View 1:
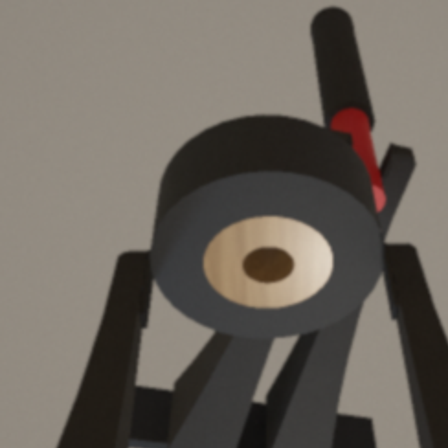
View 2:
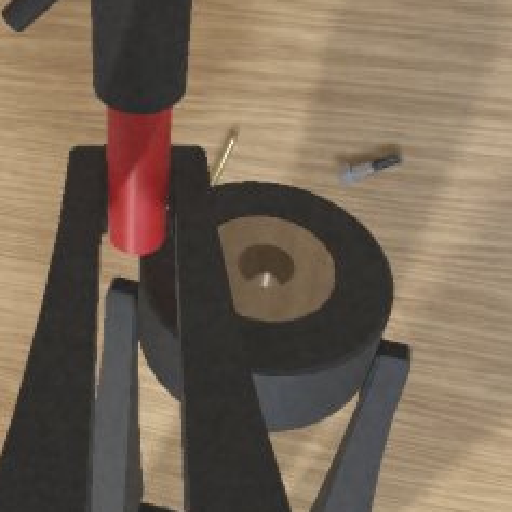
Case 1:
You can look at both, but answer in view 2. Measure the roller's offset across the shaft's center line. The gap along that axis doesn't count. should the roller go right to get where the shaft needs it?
no
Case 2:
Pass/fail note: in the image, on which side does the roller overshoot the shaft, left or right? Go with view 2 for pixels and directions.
Right
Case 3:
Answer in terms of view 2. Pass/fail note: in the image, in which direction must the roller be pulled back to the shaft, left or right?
Left
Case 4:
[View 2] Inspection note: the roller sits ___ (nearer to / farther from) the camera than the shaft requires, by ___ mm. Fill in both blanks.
Farther from, 3 mm
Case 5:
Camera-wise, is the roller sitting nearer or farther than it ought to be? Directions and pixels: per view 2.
farther
